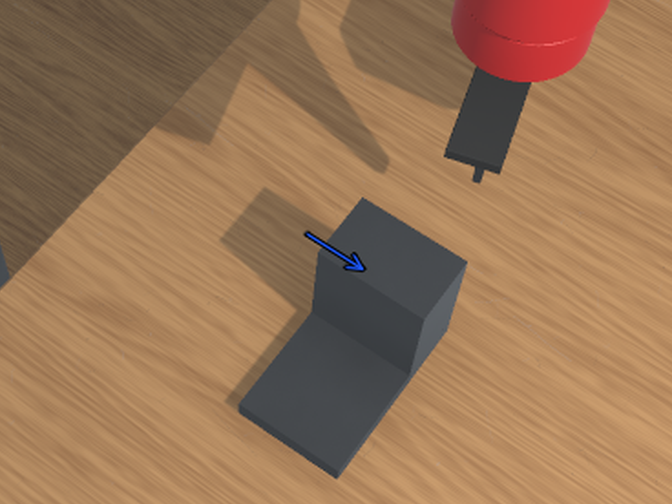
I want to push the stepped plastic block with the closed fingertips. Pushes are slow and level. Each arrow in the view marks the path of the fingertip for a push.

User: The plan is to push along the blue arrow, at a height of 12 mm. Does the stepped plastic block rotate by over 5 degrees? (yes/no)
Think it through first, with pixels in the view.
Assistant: The push goes from (307, 234) to (362, 268).
In the view, it goes mostly right.
The center of mass is at (372, 314). Projected to the push's height, it's at (369, 330).
The push's line passes above the center of mass.
Pushing right, above the center of mass, turns it clockwise.
Answer: yes
